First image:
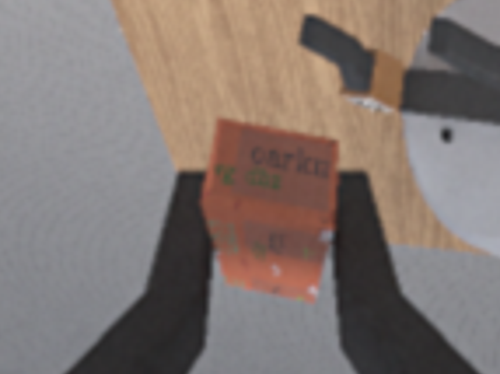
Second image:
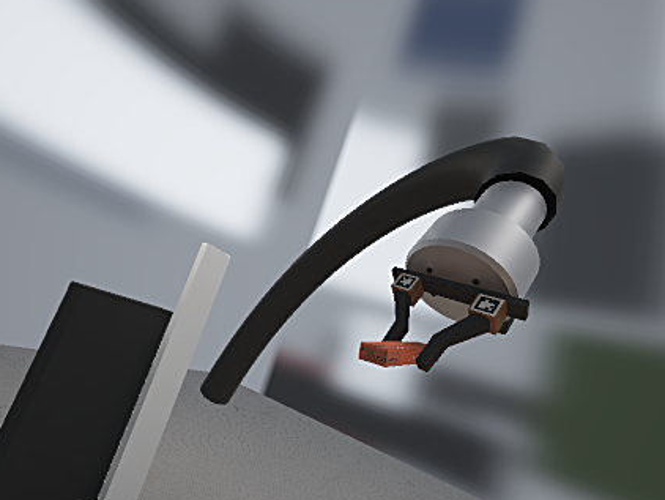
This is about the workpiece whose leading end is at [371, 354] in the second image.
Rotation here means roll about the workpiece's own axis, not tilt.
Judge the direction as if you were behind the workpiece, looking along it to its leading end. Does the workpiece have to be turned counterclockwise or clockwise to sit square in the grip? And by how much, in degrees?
Counterclockwise, 9°

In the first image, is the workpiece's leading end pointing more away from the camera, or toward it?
Away

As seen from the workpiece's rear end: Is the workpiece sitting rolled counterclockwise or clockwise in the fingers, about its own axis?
Clockwise

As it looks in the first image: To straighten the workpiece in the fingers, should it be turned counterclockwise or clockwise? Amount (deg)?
Counterclockwise, 9°
